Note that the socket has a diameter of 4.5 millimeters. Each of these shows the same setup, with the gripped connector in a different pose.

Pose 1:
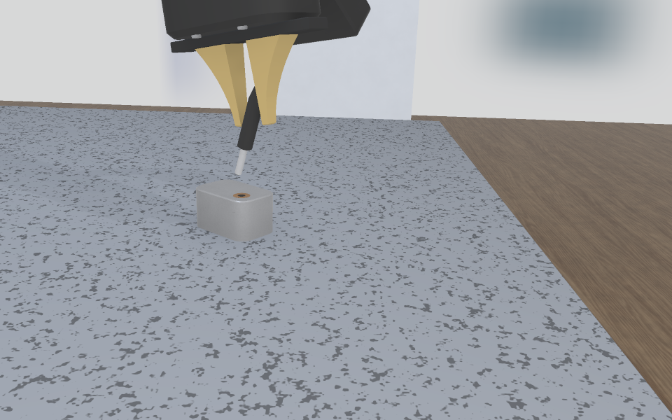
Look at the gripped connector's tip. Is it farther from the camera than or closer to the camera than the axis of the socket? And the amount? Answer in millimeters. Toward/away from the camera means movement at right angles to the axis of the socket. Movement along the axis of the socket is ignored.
Farther, 1.9 mm
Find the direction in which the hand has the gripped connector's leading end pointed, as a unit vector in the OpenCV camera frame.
[-0.29, 0.83, 0.49]

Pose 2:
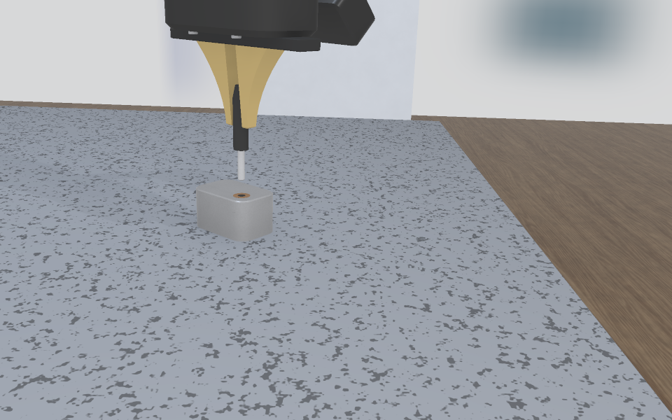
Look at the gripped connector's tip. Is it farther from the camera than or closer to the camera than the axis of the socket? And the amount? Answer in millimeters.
0.0 mm
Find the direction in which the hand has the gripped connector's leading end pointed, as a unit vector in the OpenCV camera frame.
[-0.03, 0.95, 0.31]

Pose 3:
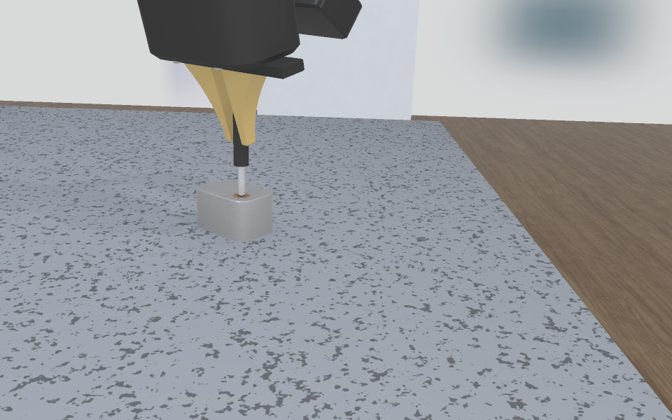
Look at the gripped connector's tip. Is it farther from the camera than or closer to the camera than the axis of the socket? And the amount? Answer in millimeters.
Farther, 0.2 mm
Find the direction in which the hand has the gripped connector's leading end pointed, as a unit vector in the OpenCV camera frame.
[-0.03, 0.95, 0.31]
